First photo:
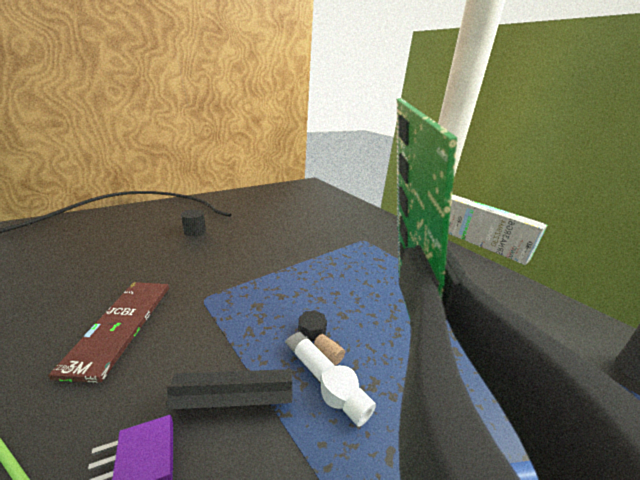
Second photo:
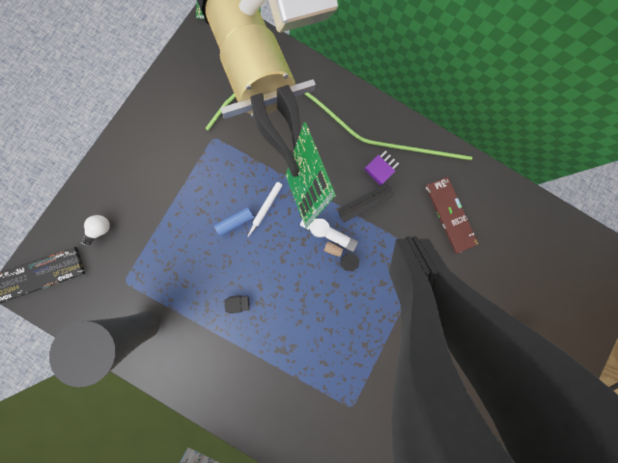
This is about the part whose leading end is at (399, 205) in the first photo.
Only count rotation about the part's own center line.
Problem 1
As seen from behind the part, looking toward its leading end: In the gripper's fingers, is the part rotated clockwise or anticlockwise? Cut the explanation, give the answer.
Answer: anticlockwise

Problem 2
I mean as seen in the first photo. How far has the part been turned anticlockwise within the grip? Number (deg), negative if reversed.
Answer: +8.7

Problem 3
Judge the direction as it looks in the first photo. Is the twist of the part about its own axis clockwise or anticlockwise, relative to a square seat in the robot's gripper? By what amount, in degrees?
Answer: 8.7 degrees anticlockwise

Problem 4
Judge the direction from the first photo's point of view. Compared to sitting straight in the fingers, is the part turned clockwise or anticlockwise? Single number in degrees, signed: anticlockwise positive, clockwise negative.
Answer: +8.7
